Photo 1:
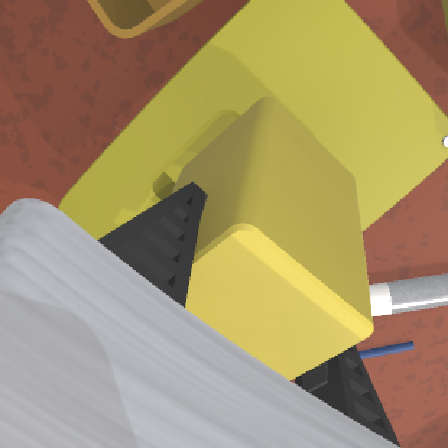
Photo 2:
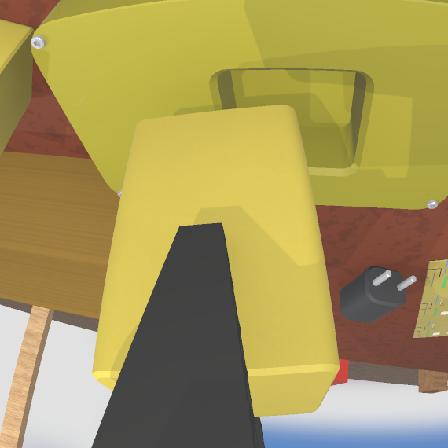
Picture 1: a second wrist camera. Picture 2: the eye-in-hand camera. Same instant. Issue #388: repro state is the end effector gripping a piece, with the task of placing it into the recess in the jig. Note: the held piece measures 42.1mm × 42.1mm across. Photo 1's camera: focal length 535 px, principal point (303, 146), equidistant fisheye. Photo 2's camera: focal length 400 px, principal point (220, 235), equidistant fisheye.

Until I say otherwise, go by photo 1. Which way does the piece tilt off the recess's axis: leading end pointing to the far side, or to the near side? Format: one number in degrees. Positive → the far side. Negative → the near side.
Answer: -10
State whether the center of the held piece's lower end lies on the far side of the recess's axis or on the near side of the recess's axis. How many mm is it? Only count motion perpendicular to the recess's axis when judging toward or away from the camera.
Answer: Near side, 15.2 mm
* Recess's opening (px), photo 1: (227, 191)
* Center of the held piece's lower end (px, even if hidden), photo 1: (267, 176)
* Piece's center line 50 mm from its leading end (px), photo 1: (252, 281)
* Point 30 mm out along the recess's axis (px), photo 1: (218, 229)
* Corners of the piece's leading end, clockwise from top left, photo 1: (180, 172), (268, 94), (355, 180), (267, 246)
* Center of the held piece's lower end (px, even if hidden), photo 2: (223, 166)
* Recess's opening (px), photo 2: (292, 128)
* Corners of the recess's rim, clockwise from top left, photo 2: (213, 75), (368, 76), (352, 173), (232, 169)
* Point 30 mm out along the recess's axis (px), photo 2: (289, 208)
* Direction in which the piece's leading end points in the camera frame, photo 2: [0.00, -0.82, 0.58]
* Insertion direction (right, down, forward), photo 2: [0.13, -0.87, 0.48]
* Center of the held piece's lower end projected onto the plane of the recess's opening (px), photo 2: (230, 124)
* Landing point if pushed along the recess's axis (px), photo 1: (269, 159)
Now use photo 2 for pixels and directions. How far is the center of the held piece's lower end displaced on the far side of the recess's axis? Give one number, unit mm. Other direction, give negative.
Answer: 1.3
